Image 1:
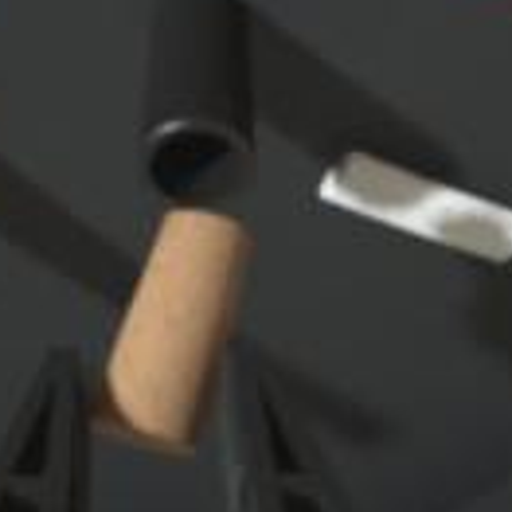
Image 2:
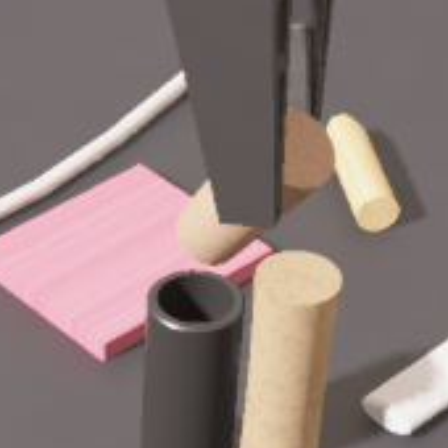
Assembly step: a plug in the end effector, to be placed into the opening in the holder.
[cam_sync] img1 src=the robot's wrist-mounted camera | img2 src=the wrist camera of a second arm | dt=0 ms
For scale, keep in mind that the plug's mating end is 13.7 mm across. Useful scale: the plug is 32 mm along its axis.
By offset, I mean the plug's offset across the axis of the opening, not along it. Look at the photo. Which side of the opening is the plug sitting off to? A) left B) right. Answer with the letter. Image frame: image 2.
B
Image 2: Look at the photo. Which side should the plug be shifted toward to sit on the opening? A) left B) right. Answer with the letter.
A
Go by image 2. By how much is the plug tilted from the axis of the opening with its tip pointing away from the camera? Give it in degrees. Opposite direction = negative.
23
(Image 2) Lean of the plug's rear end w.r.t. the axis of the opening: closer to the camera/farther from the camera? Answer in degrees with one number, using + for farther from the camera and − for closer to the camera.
-23
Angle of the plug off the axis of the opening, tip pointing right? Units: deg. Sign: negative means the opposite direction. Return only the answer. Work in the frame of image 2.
-24
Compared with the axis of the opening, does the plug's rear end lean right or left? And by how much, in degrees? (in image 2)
24° right
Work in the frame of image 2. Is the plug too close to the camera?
No.
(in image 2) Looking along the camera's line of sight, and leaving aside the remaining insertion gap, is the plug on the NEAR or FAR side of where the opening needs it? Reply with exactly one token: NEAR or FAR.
FAR
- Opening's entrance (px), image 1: [196, 168]
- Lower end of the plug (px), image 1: [208, 229]
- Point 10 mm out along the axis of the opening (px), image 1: [194, 209]
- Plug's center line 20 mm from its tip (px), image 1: [167, 357]
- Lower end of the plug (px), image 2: [207, 234]
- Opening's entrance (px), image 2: [195, 298]
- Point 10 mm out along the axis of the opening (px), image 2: [198, 255]
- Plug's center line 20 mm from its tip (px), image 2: [260, 182]
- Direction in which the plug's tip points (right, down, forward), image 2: [-0.29, 0.36, 0.89]
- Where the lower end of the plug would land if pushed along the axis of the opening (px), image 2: [203, 293]
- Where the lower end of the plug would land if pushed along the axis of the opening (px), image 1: [209, 173]
